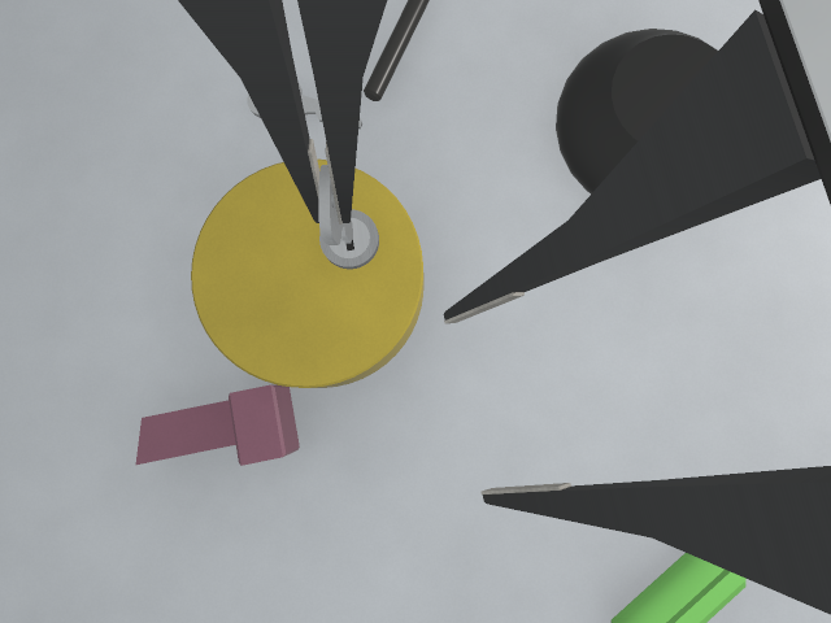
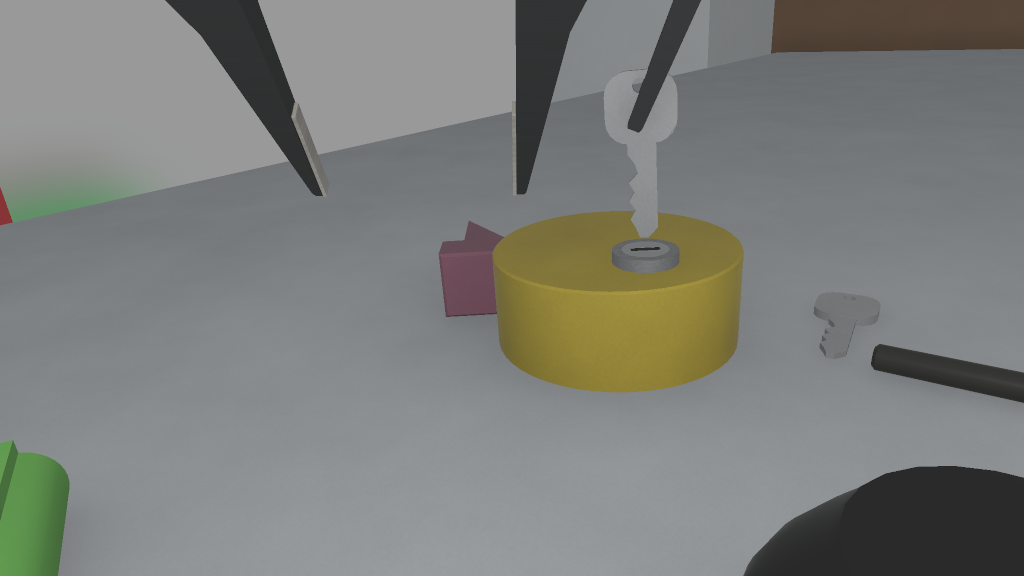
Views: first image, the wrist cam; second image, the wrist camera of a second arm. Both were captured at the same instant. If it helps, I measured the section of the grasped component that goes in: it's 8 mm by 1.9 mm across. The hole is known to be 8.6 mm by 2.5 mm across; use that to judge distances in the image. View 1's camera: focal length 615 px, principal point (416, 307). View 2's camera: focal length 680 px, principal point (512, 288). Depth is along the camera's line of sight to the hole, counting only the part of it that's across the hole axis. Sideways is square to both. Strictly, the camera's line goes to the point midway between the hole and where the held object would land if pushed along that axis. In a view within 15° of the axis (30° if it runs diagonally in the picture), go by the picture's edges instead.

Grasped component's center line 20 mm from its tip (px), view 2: (642, 168)
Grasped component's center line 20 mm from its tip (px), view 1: (340, 221)
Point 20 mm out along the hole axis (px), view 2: (645, 182)
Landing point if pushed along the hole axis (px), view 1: (351, 238)
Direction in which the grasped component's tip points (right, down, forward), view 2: [0.10, 0.93, 0.36]
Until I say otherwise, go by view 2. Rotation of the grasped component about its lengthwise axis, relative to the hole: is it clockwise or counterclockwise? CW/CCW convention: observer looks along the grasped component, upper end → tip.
Clockwise
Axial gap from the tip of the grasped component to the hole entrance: 4 mm
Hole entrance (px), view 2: (645, 249)
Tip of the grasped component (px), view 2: (644, 236)
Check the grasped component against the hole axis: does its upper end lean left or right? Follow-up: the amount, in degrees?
2° left
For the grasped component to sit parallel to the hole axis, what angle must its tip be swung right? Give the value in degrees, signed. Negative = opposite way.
-2
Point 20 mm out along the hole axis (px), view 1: (340, 221)
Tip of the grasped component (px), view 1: (350, 235)
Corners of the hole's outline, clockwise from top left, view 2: (630, 248), (659, 246), (660, 249), (631, 251)
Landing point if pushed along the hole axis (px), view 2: (644, 250)
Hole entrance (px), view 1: (348, 237)
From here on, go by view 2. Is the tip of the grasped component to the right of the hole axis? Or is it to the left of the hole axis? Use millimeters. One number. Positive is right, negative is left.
0
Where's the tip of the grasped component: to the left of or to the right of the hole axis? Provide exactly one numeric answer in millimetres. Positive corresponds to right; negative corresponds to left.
0
